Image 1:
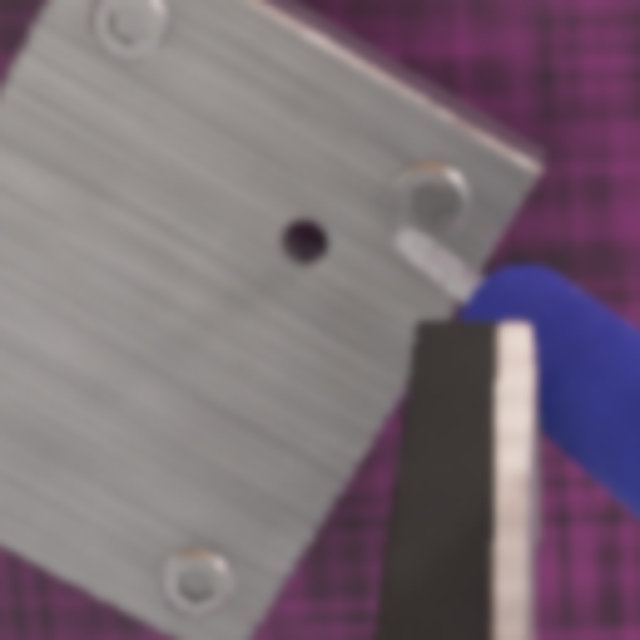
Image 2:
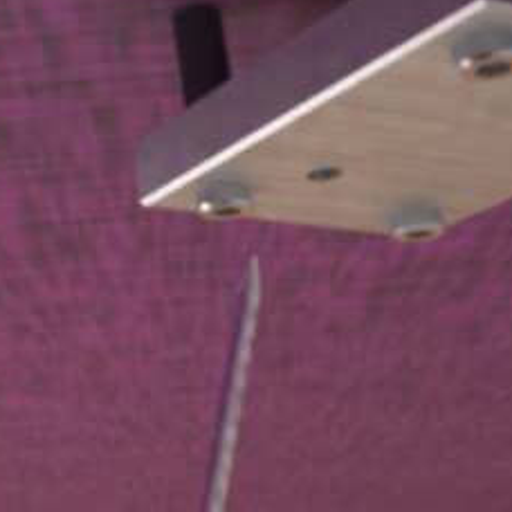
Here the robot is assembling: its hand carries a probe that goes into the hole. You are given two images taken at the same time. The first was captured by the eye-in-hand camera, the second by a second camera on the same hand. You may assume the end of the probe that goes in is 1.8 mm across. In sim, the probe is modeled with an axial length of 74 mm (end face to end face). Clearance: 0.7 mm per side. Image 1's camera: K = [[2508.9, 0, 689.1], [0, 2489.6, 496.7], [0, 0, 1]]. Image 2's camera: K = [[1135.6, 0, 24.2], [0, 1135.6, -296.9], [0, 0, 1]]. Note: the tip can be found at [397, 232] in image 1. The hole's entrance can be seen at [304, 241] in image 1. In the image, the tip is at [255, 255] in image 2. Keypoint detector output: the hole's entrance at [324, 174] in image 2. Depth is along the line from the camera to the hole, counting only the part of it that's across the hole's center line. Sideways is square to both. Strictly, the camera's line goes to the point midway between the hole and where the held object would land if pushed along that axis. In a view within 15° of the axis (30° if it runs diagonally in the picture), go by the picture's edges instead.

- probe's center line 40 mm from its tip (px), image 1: [602, 391]
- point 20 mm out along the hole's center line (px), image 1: [263, 327]
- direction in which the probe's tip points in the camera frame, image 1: [-0.37, -0.30, 0.88]
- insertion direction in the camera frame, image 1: [-0.02, -0.36, 0.93]
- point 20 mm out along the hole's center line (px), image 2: [381, 442]
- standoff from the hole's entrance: 6 mm
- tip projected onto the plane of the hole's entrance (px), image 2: [244, 188]
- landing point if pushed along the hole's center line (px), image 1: [405, 211]
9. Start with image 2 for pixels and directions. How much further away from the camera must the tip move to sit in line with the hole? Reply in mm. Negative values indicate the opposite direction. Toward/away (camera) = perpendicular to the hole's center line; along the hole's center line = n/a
-1
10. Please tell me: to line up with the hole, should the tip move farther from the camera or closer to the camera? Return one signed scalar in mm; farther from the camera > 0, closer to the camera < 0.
-1
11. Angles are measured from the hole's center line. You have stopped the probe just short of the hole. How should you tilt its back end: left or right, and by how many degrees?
Right, 21°
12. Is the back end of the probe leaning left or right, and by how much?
Left, 21°
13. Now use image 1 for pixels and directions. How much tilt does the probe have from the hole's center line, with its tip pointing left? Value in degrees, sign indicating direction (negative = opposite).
18
